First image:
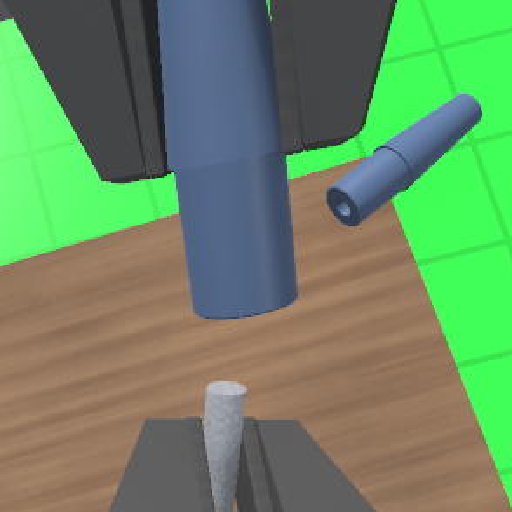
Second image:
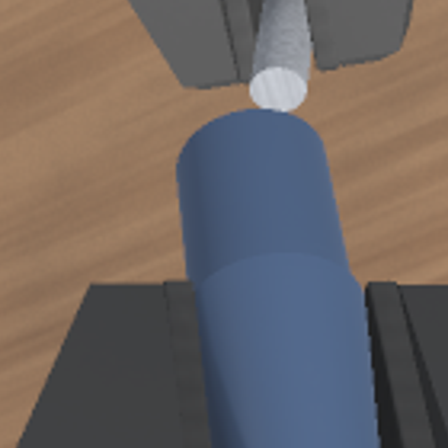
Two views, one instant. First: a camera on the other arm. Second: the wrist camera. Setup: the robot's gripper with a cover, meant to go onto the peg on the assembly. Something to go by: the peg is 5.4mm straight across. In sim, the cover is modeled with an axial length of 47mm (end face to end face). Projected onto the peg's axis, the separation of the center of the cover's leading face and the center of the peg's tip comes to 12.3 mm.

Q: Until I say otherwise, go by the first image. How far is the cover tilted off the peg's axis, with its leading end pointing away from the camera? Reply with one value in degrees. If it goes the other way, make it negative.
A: -1
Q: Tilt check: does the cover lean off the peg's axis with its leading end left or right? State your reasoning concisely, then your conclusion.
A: Leading end at (244, 304)
30 mm back along its center line: (216, 50)
If it were straight, that would be at (271, 43)
The difference has a component of 54.2 px left
At about 8.97 px/mm, that's 54.2 / 8.97 = 6.0 mm
Its tail end leans asin(6.0 / 30) = 12° that way, so its leading end points right
So: right
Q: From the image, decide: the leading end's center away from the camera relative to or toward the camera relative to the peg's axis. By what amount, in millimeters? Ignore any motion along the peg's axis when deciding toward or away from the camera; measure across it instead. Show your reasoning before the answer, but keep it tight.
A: The first image: leading end at (244, 304), peg at (226, 388)
The second image: leading end at (250, 164), peg at (278, 90)
Let g be the gap along the axis, d the offset away from the first image's camera, and s the offset to the right in the first image
s ≈ 1.3 mm
In the first image it looks 10.9 mm out along the axis: 0.93 g + 0.36 d = 10.9
In the second image it looks 6.7 mm out along the axis: 0.63 g + 0.77 d + 0.1 s = 6.7
Solving: g = 12.3 mm, d = -1.5 mm
So: toward, 1.5 mm
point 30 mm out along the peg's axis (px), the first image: (248, 158)
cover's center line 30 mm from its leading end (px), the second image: (291, 432)
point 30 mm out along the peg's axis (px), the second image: (245, 323)
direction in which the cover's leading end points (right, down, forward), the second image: [0.00, -0.76, 0.65]
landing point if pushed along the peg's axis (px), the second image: (263, 77)
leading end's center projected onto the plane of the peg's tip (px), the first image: (236, 393)
